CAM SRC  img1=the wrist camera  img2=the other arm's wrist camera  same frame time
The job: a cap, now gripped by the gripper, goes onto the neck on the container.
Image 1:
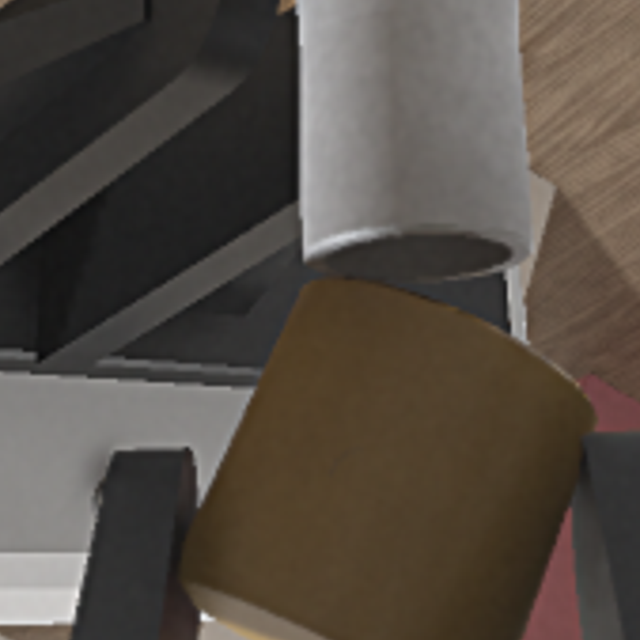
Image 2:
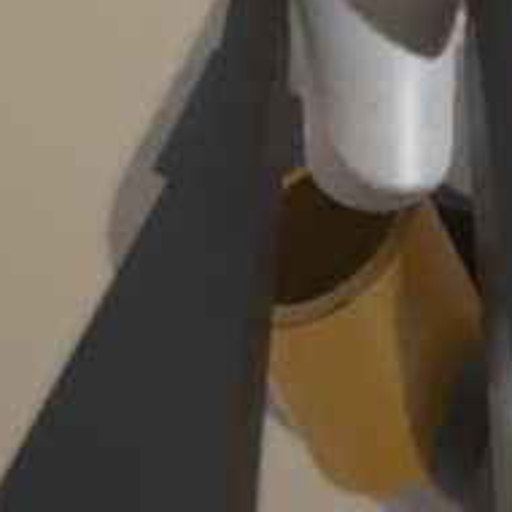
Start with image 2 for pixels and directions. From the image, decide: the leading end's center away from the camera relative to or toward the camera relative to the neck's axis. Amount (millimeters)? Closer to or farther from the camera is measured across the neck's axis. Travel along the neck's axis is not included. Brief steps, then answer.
Image 2: leading end at [319, 227], neck at [378, 147]
Image 1: leading end at [447, 354], neck at [418, 258]
Let g be the gap along the axis, d the offset away from image 2's camera, and s the offset to the right in image 2
s ≈ -4.8 mm
In image 2 it looks 5.4 mm out along the axis: 0.66 g - 0.75 d - 0.03 s = 5.4
In image 1 it looks 4.9 mm out along the axis: 0.97 g - 0.17 d - 0.14 s = 4.9
Solving: g = 3.7 mm, d = -3.8 mm
Answer: Toward, 3.8 mm
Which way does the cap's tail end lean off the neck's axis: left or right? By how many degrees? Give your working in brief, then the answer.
Leading end at [319, 227]
10 mm back along its center line: [372, 329]
If it were straight, that would be at [322, 317]
The difference has a component of 50.2 px right
At about 12.6 px/mm, that's 50.2 / 12.6 = 4.0 mm
Its tail end leans asin(4.0 / 10) = 24° that way, so its leading end points left
Answer: Right, 24 degrees
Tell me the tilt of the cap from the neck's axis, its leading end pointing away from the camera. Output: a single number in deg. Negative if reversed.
+12
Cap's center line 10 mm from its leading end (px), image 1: [370, 543]
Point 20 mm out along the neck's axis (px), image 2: [380, 322]
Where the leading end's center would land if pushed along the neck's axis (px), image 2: [318, 192]
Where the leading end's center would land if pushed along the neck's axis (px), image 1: [444, 283]
